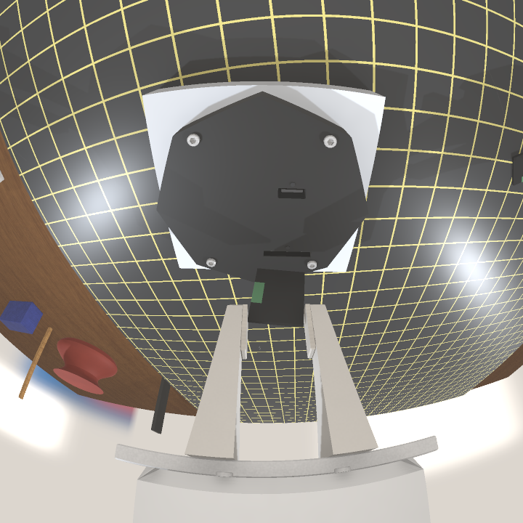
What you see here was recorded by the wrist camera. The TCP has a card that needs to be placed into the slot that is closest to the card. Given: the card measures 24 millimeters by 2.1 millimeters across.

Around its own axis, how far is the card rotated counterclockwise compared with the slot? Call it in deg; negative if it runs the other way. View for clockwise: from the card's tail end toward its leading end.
0

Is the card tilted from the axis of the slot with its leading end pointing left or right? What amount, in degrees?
Right, 5 deg

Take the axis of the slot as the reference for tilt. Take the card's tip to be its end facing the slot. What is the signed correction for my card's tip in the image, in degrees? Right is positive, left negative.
-5°

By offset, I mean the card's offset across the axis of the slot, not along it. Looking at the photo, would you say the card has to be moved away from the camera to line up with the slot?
No

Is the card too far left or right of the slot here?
left

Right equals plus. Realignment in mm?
4 mm

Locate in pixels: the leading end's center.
[280, 271]

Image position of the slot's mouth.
[287, 254]

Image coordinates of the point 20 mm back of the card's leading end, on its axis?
[277, 302]

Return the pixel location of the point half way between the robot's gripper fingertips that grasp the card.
[276, 309]

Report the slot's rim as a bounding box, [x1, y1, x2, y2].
[263, 251, 311, 257]

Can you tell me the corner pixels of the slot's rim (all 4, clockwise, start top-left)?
[263, 251], [311, 252], [310, 257], [263, 255]

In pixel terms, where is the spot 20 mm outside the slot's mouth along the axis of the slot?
[288, 282]

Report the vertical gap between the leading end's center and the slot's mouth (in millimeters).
10 mm

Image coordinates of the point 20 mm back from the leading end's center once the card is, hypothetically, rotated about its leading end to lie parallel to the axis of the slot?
[281, 302]

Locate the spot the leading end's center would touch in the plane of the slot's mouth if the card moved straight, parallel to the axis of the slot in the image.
[280, 258]
